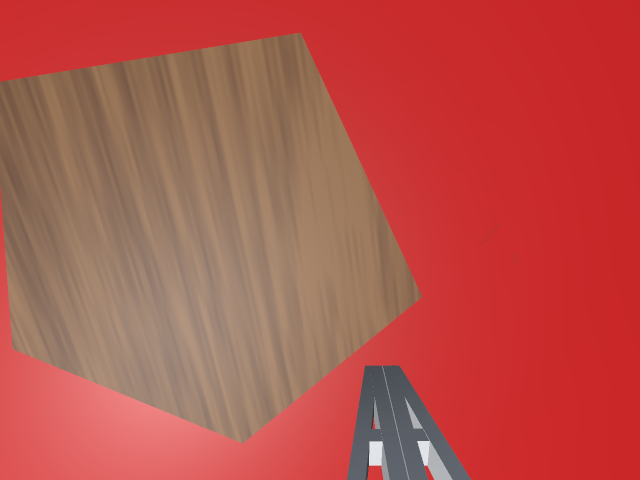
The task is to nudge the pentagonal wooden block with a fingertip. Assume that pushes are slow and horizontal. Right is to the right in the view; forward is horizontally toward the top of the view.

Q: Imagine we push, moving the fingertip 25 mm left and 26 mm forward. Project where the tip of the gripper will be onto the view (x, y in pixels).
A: (286, 284)

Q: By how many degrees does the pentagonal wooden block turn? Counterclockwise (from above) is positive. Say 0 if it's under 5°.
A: 0
